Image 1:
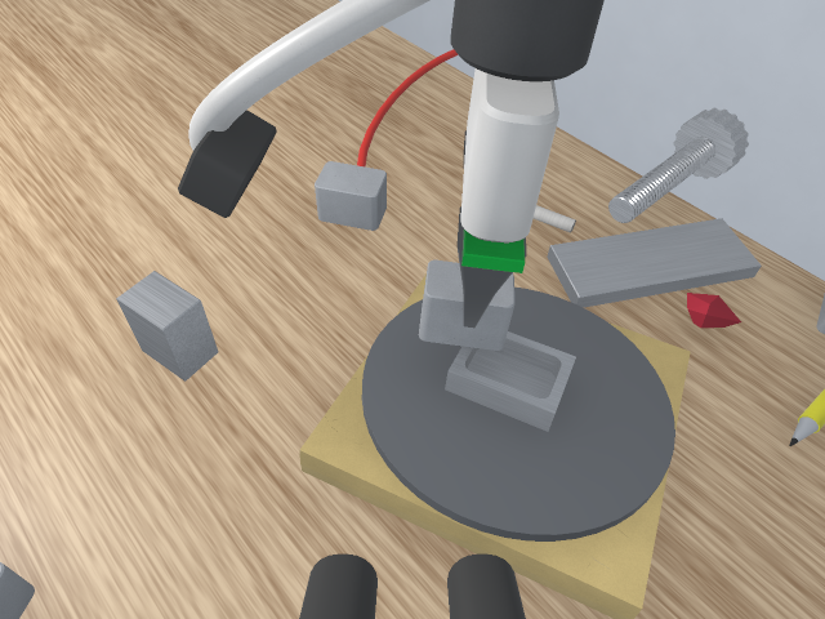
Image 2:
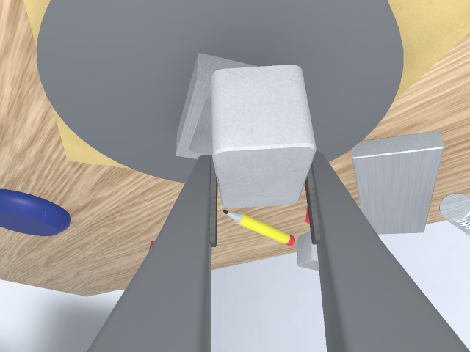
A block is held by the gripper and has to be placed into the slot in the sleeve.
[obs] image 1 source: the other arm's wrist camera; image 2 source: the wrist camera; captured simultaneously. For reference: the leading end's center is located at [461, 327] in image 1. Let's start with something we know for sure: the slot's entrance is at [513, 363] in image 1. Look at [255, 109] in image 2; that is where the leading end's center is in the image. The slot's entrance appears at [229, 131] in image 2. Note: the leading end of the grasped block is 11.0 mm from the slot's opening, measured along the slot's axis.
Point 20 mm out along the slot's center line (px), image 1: [521, 337]
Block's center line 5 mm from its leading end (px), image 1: [462, 320]
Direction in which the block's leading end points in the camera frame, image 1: [-0.09, 0.74, 0.66]
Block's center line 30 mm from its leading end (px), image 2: [261, 180]
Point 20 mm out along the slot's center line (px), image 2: [229, 169]
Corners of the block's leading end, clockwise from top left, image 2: [212, 69], [301, 64], [287, 138], [222, 142]
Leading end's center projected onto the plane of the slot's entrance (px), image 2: [254, 87]
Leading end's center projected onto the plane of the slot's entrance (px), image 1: [458, 341]

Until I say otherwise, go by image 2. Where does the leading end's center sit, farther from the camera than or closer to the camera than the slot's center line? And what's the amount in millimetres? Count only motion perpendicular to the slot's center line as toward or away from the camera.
Closer, 29 mm

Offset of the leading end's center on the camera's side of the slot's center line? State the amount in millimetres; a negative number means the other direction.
29

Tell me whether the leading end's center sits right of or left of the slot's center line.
Right

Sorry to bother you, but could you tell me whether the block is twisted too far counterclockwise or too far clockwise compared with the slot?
Counterclockwise

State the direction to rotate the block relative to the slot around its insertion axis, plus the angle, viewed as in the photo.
clockwise, 19°

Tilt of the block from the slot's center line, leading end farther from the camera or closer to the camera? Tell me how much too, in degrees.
Closer, 1°

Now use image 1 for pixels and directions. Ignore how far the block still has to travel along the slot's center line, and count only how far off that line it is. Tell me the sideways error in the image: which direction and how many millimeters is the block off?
Left, 31 mm

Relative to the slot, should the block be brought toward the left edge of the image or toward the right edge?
It should be brought toward the right edge.
